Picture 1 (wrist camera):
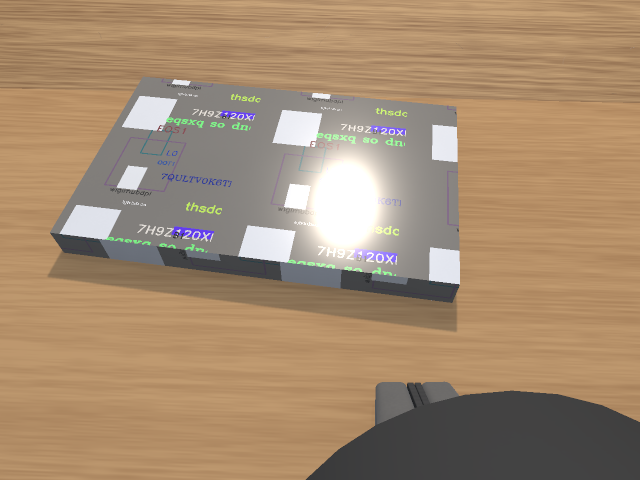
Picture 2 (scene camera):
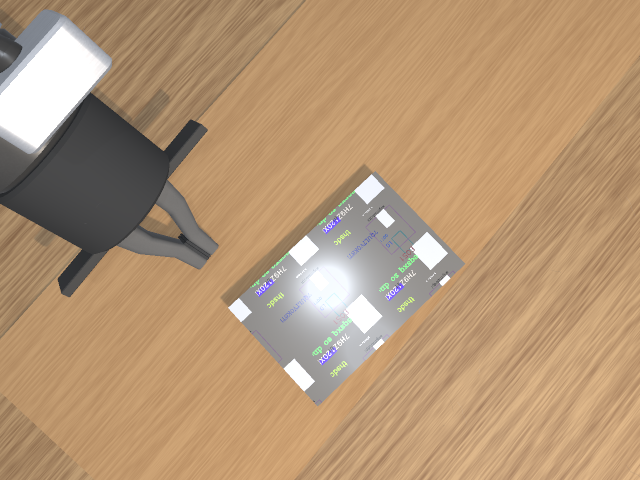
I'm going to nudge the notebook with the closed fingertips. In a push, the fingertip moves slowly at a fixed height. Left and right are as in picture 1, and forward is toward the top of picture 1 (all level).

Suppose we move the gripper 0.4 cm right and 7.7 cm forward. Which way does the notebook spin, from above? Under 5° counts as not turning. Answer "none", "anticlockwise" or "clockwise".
anticlockwise

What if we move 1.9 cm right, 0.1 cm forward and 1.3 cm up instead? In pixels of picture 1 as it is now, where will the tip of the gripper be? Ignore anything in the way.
[489, 384]

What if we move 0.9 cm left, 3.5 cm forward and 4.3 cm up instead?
[390, 218]

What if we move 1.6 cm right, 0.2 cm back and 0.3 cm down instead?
[467, 414]
